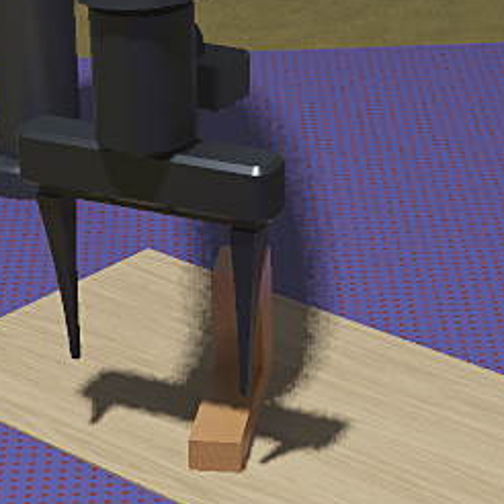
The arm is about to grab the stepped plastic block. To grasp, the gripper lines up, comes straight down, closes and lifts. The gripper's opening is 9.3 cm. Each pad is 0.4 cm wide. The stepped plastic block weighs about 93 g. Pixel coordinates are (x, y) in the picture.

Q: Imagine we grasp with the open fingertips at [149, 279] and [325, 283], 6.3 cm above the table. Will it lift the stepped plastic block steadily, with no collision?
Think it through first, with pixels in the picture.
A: Way in: clear.
The fingers overlap it by 0.8 cm from their tips.
Width at the pads: 2.6 cm
Once gripped, the pads press on it head-on.
Weight: about 93 g
Center of mass: [237, 354], 1.2 cm horizontally from the middle of where it's gripped
The pads can hold that.
Answer: Yes.
